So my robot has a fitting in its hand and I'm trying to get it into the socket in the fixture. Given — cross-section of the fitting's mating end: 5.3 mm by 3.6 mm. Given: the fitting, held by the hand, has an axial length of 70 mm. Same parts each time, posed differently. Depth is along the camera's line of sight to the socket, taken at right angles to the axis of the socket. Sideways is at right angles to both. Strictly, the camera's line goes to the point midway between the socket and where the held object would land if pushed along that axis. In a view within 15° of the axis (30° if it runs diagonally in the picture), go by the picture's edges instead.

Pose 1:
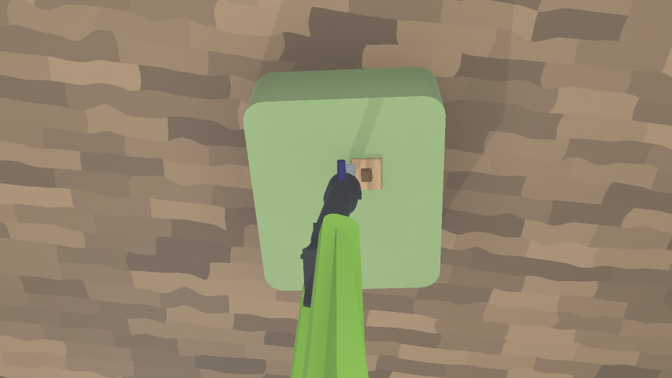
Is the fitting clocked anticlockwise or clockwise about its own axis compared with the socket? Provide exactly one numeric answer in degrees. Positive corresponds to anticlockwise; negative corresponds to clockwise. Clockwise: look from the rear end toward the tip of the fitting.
-1
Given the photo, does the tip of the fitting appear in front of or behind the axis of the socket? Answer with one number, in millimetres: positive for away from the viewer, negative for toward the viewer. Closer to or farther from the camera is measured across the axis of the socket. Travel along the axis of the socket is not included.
-2
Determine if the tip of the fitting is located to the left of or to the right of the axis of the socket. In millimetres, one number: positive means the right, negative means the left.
-6
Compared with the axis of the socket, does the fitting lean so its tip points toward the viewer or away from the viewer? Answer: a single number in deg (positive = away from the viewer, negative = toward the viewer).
6

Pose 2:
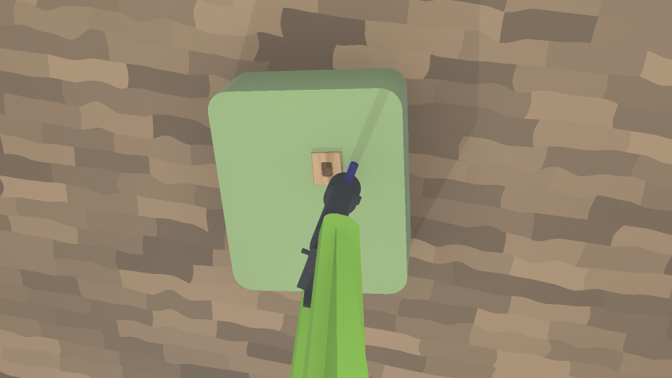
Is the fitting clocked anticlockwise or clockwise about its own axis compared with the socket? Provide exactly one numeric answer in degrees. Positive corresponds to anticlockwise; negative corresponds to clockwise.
-24
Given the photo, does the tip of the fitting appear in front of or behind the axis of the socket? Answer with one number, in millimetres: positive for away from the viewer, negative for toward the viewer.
-4
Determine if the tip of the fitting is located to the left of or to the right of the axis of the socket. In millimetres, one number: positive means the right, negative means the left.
8
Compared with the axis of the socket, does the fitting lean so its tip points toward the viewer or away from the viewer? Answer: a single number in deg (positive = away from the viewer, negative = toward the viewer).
0

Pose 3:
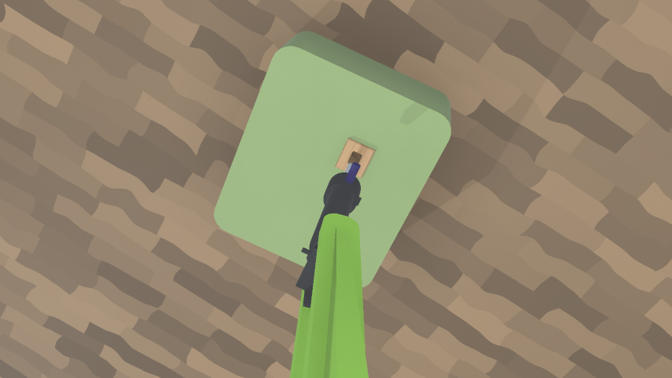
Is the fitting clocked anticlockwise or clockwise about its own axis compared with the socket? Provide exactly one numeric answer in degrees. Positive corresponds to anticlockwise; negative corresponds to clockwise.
0
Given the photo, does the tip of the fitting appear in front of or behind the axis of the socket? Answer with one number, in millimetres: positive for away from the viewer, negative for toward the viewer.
0
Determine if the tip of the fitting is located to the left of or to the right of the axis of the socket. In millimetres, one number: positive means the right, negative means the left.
0
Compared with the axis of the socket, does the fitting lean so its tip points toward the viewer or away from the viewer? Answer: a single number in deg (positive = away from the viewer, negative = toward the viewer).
0

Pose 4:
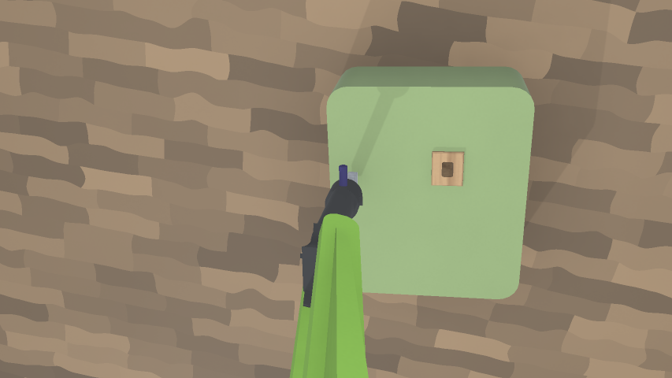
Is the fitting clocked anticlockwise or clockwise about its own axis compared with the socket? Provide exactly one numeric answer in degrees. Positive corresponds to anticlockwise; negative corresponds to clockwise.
-1
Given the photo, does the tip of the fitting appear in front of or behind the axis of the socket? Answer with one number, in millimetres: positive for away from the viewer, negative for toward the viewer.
9
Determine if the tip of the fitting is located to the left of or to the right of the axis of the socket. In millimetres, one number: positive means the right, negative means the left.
-33
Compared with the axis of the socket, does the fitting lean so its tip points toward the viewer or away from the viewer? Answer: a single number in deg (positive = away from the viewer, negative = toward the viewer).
3

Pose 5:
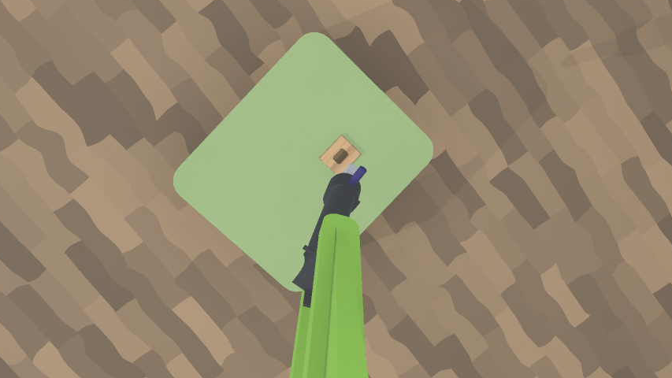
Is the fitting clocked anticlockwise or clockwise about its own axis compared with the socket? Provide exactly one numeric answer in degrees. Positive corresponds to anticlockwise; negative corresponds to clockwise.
9
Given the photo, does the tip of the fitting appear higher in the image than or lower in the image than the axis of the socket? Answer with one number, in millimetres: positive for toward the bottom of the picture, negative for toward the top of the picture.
3
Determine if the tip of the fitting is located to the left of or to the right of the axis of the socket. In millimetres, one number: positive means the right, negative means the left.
1
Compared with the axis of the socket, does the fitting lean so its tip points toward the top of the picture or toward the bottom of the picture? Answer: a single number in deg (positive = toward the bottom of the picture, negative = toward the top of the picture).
-15

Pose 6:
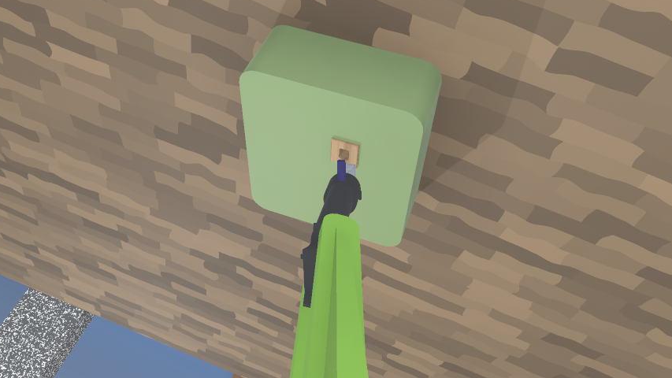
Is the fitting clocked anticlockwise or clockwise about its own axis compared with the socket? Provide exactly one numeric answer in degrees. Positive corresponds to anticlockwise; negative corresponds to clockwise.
10
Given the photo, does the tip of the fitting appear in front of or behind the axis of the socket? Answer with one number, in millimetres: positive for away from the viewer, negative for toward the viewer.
-9
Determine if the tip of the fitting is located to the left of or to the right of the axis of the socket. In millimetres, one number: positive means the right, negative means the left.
5
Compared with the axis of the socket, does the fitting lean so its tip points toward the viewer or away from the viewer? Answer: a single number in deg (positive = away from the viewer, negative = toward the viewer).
27

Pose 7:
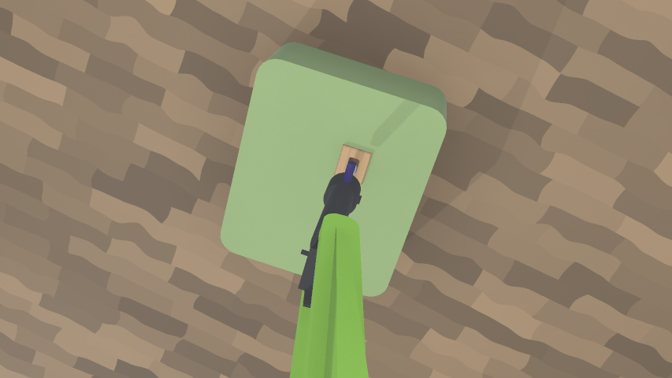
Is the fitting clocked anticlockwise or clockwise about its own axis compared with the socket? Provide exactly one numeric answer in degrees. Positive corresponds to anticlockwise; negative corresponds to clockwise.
0
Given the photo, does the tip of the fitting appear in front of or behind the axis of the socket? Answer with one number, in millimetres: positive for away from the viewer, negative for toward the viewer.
0
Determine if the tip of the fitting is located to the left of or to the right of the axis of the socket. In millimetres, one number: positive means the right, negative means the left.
0
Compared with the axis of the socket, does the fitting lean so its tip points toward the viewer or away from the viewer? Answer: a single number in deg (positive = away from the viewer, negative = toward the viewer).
0

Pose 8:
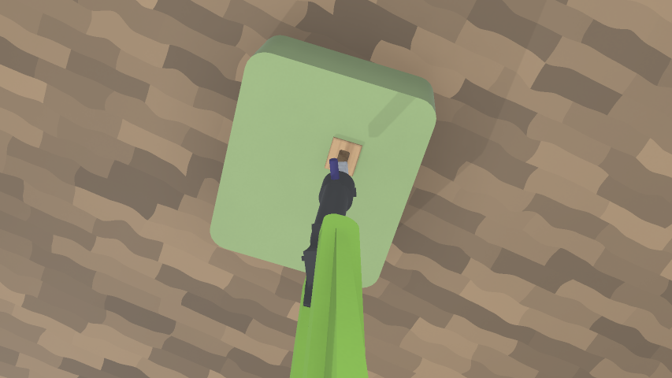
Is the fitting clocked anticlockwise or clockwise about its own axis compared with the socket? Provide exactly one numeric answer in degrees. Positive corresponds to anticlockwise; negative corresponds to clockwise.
21
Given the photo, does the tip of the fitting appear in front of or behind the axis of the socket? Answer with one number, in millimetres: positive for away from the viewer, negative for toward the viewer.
1
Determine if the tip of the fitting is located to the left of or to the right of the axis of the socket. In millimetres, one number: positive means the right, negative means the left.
1
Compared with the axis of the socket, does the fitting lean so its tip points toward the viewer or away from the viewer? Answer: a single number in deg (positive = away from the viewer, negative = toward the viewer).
0
